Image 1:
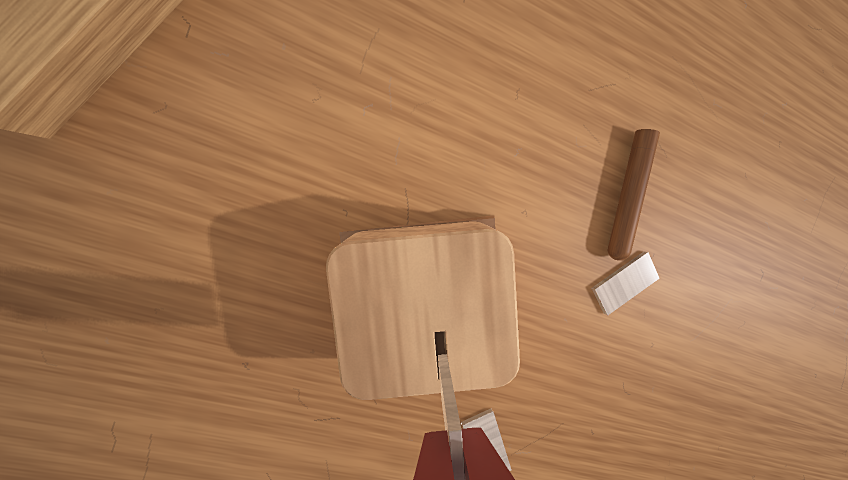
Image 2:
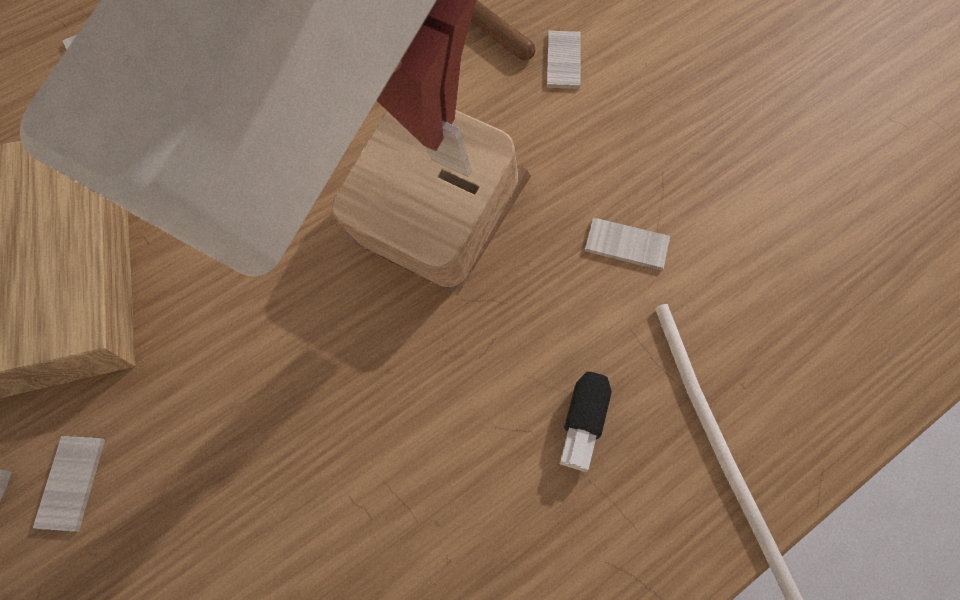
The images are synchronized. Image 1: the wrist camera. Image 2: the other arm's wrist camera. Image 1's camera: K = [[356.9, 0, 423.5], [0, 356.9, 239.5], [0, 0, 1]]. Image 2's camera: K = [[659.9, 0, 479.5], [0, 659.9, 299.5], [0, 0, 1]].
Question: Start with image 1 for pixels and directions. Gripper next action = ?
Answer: It's lined up and straight, so push it straight in.
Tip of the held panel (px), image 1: (444, 379)
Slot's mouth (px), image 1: (441, 355)
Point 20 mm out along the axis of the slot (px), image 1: (446, 383)
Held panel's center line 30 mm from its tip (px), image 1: (454, 441)
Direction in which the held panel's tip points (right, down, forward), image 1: [-0.03, -0.14, 0.99]
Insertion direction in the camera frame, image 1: [-0.03, -0.14, 0.99]
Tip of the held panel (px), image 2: (451, 165)
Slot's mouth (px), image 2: (458, 181)
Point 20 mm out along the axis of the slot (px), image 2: (451, 162)
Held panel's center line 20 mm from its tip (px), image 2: (443, 144)
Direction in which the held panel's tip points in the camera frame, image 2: [0.11, 0.22, 0.97]
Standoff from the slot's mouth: 1.7 cm
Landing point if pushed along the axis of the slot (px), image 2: (457, 182)
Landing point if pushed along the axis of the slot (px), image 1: (440, 355)
